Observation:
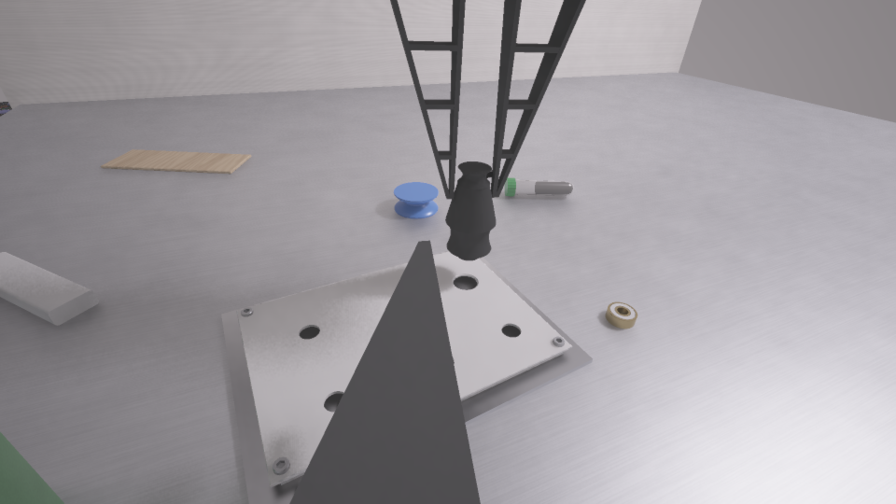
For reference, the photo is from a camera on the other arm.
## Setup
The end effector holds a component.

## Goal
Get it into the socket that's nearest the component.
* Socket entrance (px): [465, 281]
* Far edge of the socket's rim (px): [465, 274]
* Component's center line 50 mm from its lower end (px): [473, 185]
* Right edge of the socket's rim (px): [477, 282]
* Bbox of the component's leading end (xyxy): [456, 248, 479, 261]
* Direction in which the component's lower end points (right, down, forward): [-0.04, 0.83, 0.55]
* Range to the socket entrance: 27.6 cm
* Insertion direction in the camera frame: [-0.04, 0.83, 0.55]
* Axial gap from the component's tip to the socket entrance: 17.0 mm
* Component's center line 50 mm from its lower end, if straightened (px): [473, 185]
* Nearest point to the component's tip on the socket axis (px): [466, 260]
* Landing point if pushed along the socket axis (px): [466, 274]
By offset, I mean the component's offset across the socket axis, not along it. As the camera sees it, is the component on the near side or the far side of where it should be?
the far side
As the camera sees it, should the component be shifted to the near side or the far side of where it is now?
the near side
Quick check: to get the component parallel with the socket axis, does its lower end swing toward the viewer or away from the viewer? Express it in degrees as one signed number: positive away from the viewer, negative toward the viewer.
0
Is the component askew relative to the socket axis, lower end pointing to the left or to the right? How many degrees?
0 degrees
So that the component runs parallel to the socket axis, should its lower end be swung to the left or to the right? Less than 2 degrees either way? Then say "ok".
ok
